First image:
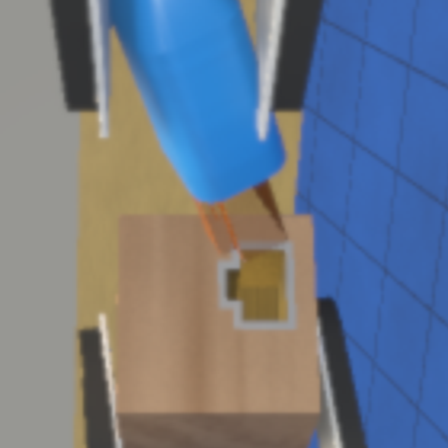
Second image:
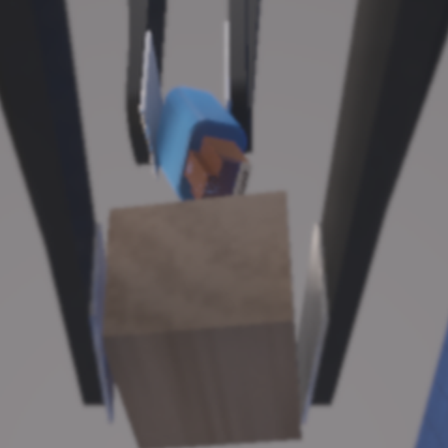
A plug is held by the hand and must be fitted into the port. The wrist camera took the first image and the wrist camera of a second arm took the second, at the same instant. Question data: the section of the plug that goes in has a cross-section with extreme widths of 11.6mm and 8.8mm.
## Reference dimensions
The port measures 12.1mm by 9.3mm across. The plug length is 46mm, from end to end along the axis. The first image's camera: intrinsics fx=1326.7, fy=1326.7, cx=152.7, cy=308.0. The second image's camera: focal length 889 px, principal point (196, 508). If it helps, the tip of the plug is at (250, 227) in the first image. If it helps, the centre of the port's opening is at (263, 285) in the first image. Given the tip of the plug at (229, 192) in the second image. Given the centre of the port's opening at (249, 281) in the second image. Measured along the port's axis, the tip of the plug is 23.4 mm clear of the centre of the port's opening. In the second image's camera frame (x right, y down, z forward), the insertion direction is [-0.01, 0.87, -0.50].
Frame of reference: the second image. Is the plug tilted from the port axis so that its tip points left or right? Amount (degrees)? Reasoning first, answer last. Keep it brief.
Tip at (229, 192)
30 mm back along its center line: (195, 143)
If it were straight, that would be at (228, 96)
The difference has a component of 34.7 px left
At about 4.5 px/mm, that's 34.7 / 4.5 = 7.7 mm
Its tail end leans asin(7.7 / 30) = 15° that way, so its tip points right
Final answer: Right, 15°
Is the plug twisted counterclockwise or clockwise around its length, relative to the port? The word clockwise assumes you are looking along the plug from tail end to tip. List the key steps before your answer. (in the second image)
Across its tip, its midline runs from (222, 219) to (237, 163)
Matched to the port, that would run from (233, 219) to (225, 163)
So it's rolled about 25° counterclockwise
Final answer: Counterclockwise
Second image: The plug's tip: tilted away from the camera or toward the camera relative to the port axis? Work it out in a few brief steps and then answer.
Tip at (229, 192)
30 mm back along its center line: (195, 143)
If it were straight, that would be at (228, 96)
The difference has a component of 37.4 px away from the camera
At about 3.94 px/mm, that's 37.4 / 3.94 = 9.5 mm
Its tail end leans asin(9.5 / 30) = 18° that way, so its tip points toward the camera
Final answer: Toward
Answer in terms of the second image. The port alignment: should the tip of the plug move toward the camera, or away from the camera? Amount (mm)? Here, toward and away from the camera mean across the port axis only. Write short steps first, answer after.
The second image: tip at (229, 192), port at (249, 281)
The first image: tip at (250, 227), port at (263, 285)
Let g be the gap along the axis, d the offset away from the second image's camera, and s the offset to the right in the second image
s ≈ -3.6 mm
In the second image it looks 17.7 mm out along the axis: 0.72 g - 0.7 d - 0.01 s = 17.7
In the first image it looks 7.5 mm out along the axis: 0.4 g + 0.89 d + 0.24 s = 7.5
Solving: g = 23.4 mm, d = -1.1 mm
Final answer: Away, 1.1 mm
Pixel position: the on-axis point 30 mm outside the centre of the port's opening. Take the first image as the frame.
(278, 196)
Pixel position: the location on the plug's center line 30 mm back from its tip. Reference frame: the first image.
(191, 63)
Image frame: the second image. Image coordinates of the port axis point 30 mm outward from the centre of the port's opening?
(246, 173)
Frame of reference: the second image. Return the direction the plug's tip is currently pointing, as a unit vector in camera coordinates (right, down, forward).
[0.23, 0.63, -0.74]
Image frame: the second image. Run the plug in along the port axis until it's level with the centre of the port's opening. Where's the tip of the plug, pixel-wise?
(230, 278)
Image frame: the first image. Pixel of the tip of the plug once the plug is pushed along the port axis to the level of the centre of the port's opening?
(241, 293)
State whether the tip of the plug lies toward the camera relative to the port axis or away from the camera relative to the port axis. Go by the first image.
Toward
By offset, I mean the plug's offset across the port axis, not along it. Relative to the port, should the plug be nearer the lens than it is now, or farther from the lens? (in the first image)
Farther
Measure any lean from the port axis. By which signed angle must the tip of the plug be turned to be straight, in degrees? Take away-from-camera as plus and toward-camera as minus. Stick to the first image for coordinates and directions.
+15°
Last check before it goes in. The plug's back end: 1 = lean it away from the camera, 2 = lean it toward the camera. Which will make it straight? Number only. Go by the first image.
2
